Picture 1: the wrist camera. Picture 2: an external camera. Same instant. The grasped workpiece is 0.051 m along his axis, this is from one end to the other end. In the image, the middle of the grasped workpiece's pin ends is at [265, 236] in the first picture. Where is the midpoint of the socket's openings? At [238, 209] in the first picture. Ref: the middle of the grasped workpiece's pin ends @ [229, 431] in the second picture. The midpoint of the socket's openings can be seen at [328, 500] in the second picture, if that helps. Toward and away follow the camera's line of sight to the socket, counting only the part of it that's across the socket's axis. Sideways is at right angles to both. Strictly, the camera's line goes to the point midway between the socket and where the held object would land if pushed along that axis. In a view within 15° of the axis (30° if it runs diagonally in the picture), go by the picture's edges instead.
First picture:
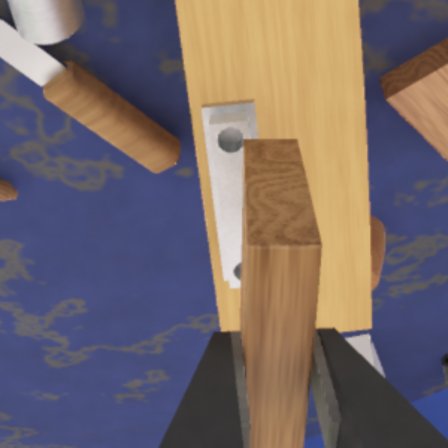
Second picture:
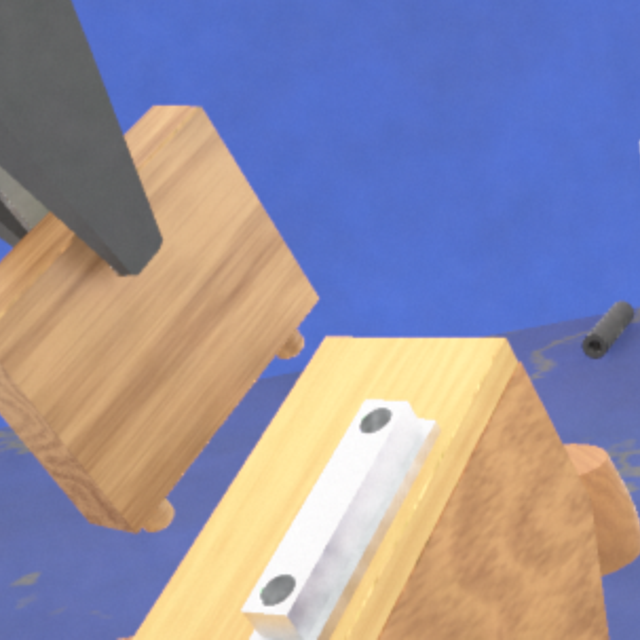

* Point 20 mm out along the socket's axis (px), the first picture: [239, 248]
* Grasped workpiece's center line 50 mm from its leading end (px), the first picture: [276, 378]
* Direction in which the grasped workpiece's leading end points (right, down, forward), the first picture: [0.04, -0.29, 0.96]
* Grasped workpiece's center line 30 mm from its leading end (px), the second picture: [142, 308]
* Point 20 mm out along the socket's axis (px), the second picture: [279, 425]
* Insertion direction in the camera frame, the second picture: [0.31, 0.78, 0.55]
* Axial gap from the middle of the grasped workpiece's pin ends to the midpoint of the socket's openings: 23.2 mm
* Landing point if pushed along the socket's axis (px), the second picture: [288, 518]
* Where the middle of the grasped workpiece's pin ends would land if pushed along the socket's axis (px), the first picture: [261, 191]
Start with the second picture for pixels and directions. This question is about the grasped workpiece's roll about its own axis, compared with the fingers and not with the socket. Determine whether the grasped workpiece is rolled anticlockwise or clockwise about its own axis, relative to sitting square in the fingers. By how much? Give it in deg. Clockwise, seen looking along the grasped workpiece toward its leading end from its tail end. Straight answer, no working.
0 deg
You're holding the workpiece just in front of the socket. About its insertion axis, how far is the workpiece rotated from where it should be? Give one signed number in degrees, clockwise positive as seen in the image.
+7°
